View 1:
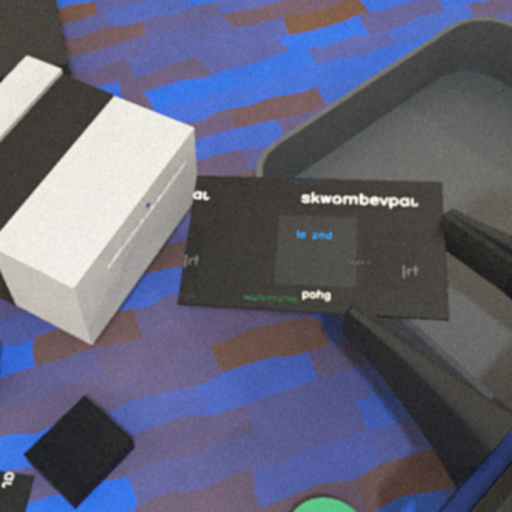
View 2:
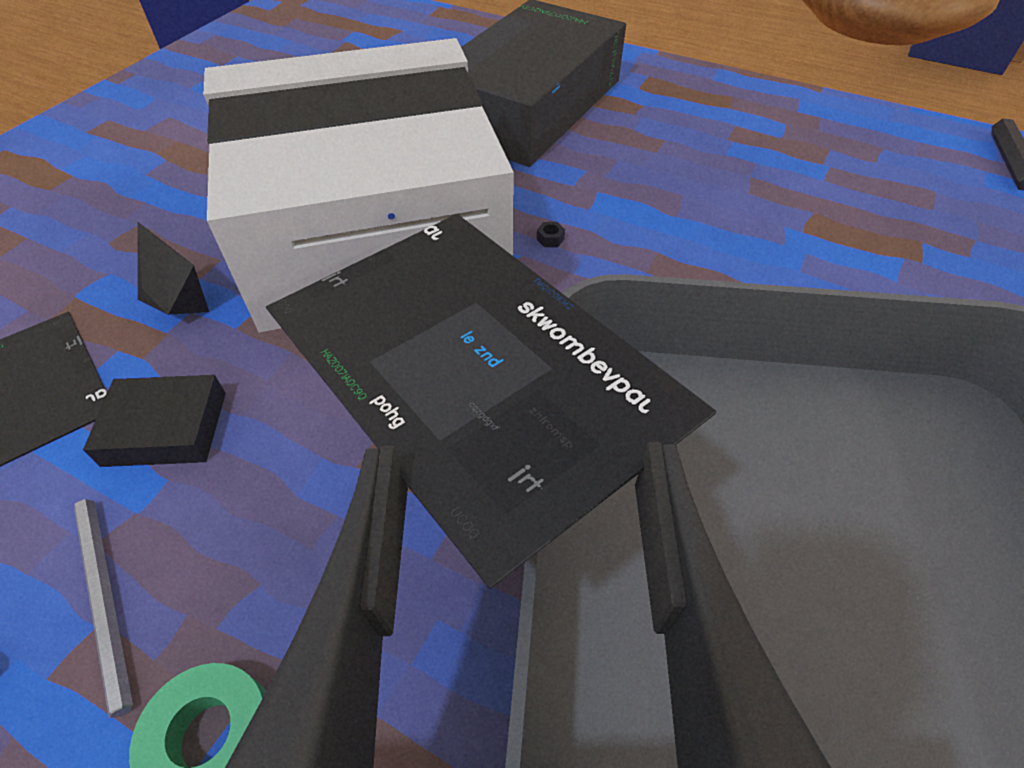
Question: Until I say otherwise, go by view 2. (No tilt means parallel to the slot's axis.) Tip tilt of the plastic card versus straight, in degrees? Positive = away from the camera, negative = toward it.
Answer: +3.3°
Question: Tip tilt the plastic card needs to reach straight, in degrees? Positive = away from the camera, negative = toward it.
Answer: -3.3°
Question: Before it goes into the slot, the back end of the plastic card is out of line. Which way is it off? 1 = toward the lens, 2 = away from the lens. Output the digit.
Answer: 1
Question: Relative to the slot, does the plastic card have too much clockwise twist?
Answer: No.
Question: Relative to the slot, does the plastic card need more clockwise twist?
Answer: Yes.
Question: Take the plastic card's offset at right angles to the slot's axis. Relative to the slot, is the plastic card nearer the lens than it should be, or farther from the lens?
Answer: Nearer
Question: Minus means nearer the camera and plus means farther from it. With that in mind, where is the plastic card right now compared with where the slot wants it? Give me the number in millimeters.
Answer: -10 mm
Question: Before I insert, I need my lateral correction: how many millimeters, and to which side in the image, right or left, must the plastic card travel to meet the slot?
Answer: 8 mm, right
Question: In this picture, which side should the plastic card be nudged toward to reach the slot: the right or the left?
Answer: It should be nudged toward the right.
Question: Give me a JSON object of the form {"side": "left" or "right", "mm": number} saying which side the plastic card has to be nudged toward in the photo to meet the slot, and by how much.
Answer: {"side": "right", "mm": 8}
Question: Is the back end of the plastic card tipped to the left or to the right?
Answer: right
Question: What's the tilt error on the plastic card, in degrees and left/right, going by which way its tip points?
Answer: 22.9° left
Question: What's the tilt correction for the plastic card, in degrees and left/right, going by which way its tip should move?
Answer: 22.9° right
